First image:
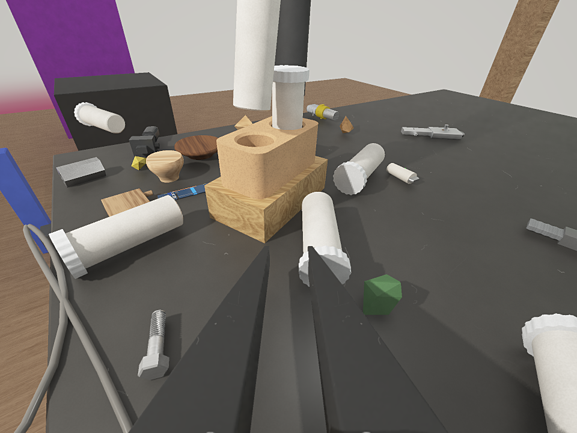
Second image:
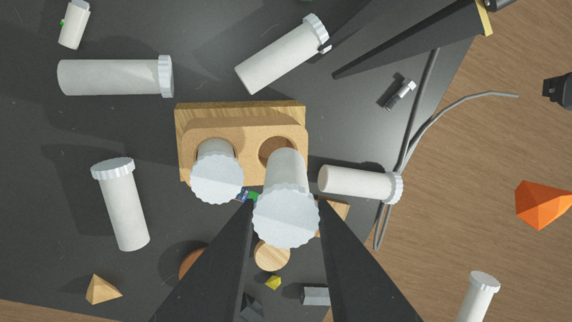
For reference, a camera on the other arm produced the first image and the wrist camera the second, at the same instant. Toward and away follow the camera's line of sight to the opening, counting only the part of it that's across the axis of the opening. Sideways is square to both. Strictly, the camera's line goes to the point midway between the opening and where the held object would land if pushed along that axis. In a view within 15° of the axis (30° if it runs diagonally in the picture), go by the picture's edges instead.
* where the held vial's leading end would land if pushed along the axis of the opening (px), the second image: (279, 155)
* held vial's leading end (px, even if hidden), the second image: (285, 165)
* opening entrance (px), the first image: (255, 138)
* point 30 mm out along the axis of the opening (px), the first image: (253, 98)
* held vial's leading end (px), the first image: (251, 108)
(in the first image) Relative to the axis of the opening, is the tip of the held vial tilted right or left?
left
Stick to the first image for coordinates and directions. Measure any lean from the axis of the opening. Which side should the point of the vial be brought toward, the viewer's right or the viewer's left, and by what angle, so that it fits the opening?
The viewer's right, 7°
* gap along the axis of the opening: 24 mm
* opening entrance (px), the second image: (277, 154)
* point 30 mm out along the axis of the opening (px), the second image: (284, 167)
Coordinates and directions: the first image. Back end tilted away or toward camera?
away
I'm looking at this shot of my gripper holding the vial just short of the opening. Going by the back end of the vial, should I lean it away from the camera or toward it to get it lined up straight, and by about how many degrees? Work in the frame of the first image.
Toward the camera, 9°
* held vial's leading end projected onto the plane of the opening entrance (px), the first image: (253, 139)
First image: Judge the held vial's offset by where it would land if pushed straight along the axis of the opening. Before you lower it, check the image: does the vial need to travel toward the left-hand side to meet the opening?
No
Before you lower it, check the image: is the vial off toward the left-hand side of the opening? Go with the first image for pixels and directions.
Yes
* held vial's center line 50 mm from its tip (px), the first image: (257, 28)
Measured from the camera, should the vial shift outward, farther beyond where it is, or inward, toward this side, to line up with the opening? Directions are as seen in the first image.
Outward
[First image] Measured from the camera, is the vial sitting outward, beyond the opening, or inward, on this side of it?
Inward
